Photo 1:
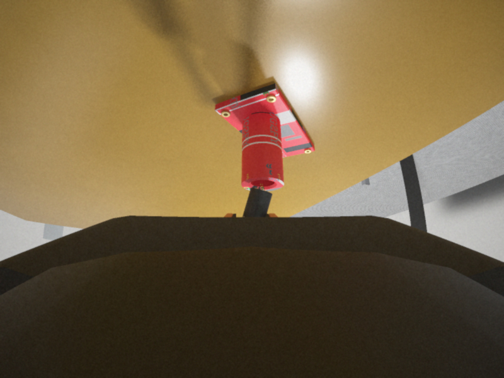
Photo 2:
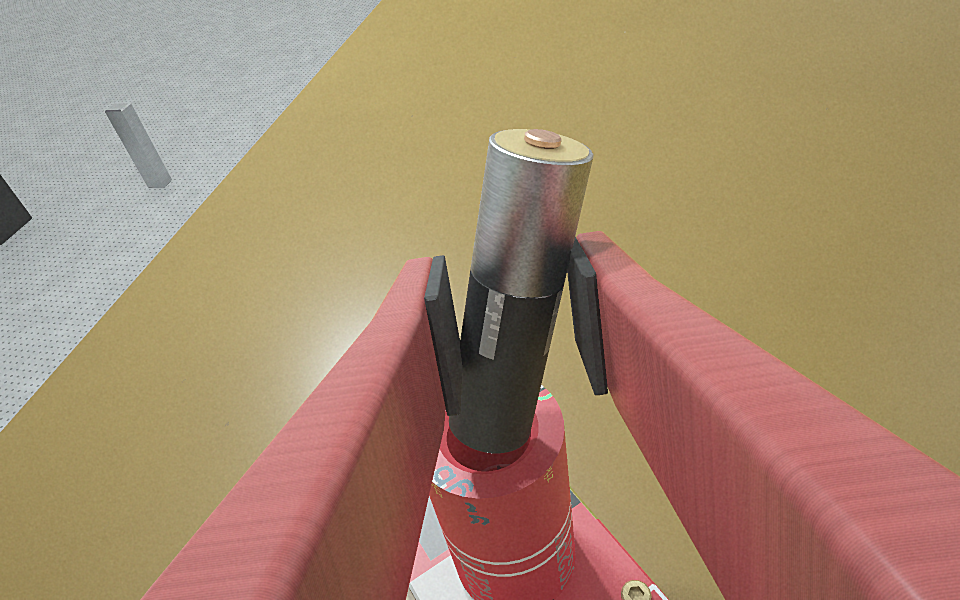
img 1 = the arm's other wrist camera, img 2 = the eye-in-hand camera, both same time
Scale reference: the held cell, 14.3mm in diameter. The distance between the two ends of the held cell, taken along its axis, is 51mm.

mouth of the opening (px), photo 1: (262, 184)
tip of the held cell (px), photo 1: (261, 190)
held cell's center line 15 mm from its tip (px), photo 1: (255, 213)
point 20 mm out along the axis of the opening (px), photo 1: (263, 215)
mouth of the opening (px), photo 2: (487, 429)
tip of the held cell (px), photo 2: (489, 425)
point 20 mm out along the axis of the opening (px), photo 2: (471, 355)
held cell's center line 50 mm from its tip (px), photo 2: (541, 143)
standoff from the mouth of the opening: 4.8 mm
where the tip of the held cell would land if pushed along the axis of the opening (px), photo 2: (492, 441)
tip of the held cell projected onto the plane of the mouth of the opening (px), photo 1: (261, 183)
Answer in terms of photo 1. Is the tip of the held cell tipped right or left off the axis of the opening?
right
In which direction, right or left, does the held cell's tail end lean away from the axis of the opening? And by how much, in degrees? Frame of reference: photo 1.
left, 17°
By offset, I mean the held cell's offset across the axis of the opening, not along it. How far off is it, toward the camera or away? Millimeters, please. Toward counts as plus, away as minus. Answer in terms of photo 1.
+2.9 mm
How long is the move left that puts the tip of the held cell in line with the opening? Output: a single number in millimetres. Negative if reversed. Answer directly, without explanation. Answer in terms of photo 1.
-0.6
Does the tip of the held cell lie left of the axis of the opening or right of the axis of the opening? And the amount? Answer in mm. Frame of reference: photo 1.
left, 0.6 mm
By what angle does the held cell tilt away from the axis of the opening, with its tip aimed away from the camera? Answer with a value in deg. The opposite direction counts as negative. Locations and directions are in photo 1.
-11
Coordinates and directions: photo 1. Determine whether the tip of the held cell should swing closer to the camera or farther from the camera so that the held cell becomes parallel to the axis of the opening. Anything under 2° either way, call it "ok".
farther
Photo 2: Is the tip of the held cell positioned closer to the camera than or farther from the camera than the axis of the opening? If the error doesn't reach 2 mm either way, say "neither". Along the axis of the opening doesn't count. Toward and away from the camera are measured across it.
closer
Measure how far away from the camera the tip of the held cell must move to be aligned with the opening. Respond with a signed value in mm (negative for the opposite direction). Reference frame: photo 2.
2.9
